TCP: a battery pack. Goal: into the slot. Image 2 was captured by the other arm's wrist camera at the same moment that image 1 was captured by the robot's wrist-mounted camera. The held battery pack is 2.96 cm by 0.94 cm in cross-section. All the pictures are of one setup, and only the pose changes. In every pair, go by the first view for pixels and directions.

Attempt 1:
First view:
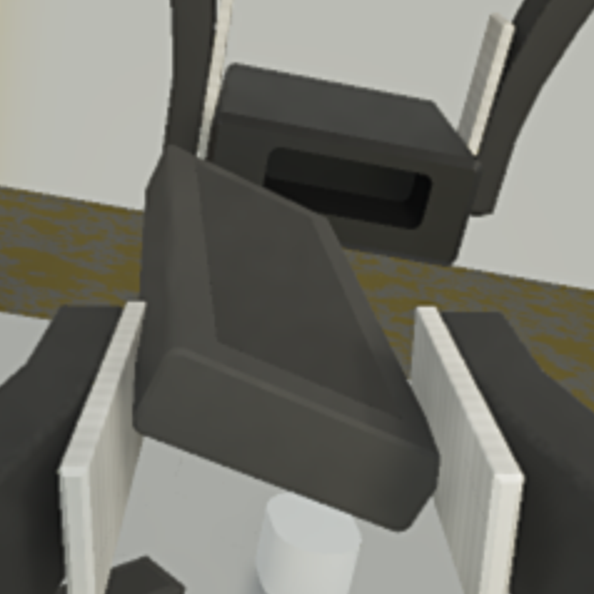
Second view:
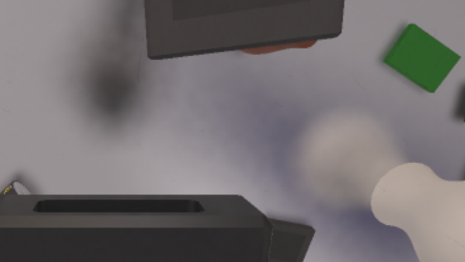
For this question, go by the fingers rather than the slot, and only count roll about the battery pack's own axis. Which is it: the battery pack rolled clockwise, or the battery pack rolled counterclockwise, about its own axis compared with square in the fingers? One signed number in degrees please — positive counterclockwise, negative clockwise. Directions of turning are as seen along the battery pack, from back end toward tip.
-26
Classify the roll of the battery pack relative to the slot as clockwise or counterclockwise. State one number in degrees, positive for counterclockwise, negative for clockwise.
-17
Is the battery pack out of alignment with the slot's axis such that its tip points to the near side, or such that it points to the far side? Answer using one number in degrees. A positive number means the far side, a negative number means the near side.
-1
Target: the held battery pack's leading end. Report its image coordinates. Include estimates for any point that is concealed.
[238, 207]
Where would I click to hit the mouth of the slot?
[346, 189]
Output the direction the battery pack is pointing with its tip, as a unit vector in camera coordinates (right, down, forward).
[-0.09, -0.44, 0.89]

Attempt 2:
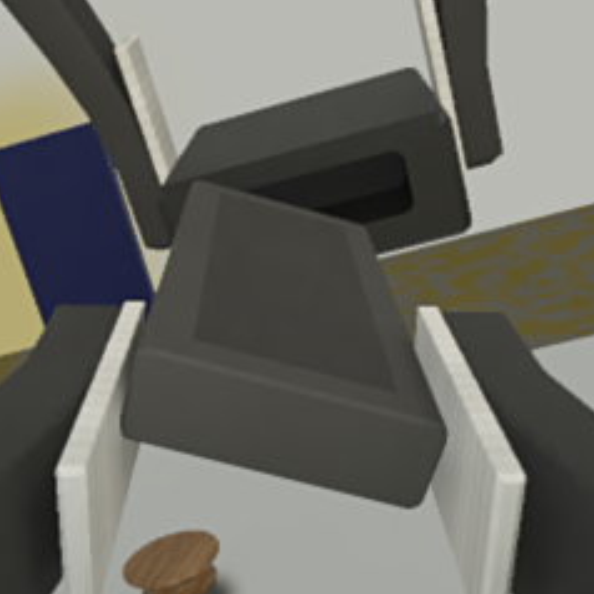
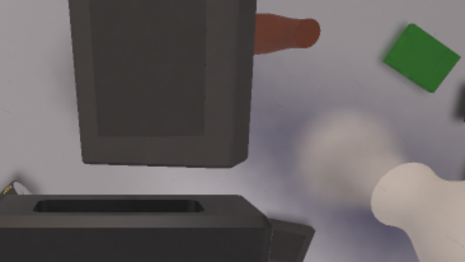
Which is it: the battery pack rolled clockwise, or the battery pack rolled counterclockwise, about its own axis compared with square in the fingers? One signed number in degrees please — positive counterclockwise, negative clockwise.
-15
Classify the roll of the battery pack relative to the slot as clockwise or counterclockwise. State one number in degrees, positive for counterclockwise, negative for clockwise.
-32
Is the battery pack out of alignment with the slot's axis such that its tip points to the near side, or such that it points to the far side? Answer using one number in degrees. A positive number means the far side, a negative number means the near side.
2
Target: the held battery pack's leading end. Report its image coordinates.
[273, 229]
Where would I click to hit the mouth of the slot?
[318, 203]
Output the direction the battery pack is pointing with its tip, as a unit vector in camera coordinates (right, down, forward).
[0.00, -0.38, 0.93]

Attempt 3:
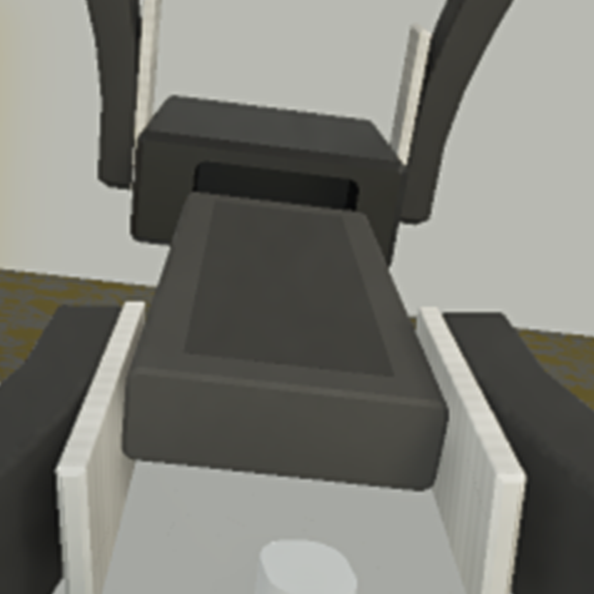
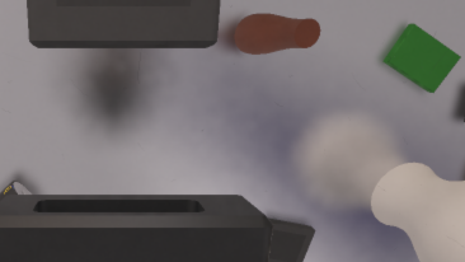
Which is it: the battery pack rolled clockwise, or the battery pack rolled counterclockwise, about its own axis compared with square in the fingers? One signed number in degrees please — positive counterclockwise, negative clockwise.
-6
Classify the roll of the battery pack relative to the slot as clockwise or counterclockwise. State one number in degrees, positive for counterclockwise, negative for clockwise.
0
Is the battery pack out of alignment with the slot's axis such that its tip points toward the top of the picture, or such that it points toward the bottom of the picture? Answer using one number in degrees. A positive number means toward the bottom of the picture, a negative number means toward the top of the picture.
0
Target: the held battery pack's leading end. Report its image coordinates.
[274, 230]
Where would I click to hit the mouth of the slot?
[274, 199]
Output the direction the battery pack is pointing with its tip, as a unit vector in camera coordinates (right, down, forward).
[0.00, -0.37, 0.93]

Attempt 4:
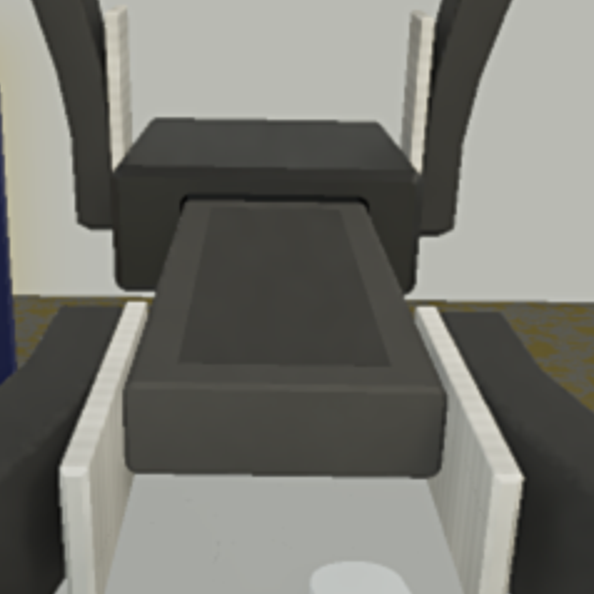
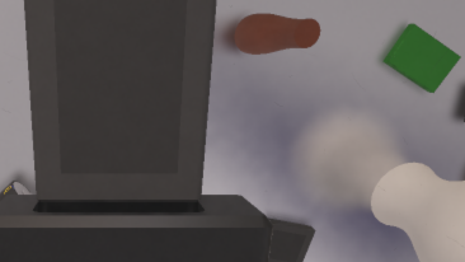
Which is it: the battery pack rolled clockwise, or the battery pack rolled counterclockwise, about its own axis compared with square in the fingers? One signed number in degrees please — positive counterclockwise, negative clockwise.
0
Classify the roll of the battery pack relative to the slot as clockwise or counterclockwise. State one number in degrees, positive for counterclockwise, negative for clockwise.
0
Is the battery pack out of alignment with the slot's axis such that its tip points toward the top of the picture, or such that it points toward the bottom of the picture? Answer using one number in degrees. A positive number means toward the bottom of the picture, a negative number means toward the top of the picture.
0
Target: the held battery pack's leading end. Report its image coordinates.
[274, 229]
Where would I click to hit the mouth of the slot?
[274, 227]
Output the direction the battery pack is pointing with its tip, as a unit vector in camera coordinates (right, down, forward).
[0.00, -0.38, 0.93]

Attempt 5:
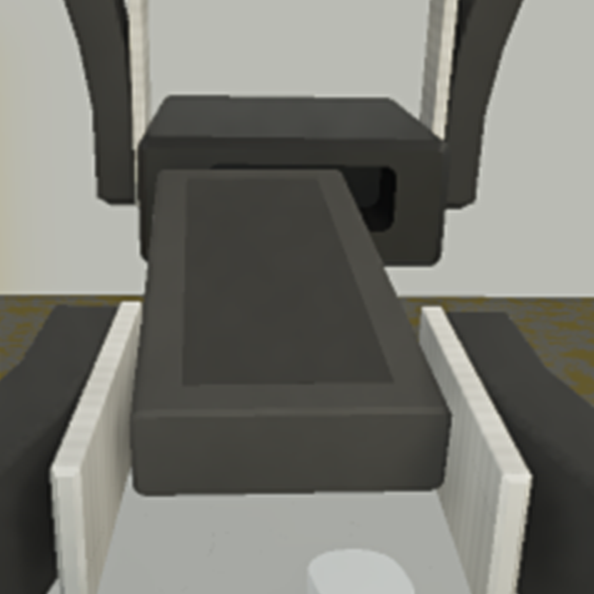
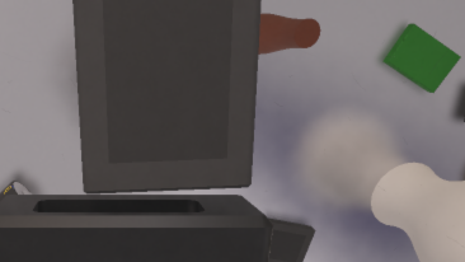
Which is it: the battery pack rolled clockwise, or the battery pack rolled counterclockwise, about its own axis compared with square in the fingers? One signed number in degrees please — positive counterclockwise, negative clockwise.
0
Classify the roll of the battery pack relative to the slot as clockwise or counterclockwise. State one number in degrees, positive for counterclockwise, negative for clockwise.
0
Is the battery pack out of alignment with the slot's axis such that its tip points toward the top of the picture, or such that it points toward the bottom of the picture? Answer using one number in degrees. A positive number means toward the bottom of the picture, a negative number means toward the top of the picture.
-6
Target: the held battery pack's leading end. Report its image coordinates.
[250, 197]
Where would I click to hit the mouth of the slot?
[301, 198]
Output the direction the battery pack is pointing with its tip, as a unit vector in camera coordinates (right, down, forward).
[-0.06, -0.47, 0.88]

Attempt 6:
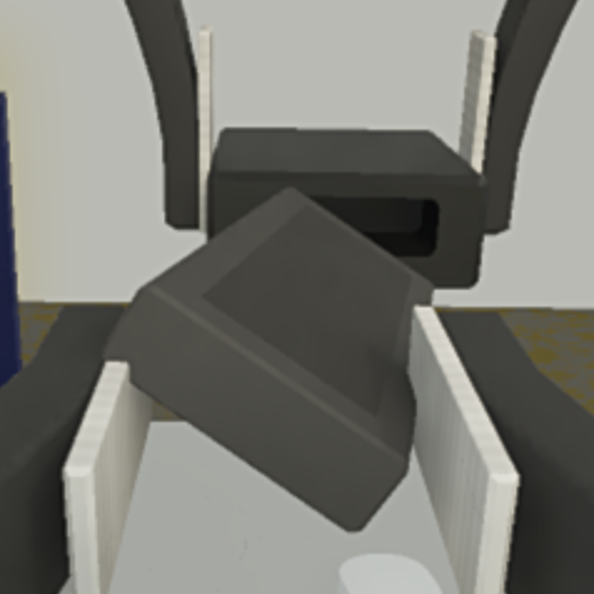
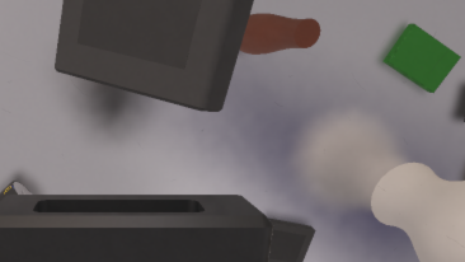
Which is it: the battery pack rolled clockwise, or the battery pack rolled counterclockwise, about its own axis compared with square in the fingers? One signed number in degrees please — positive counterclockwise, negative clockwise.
-32
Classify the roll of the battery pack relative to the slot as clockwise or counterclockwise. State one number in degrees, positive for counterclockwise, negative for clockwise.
-31
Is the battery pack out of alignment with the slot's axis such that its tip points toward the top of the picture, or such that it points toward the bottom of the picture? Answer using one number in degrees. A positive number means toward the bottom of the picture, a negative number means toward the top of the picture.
4
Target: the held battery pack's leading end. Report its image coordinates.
[346, 258]
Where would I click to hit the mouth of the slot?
[353, 226]
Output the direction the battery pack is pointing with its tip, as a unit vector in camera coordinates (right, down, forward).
[0.20, -0.29, 0.94]
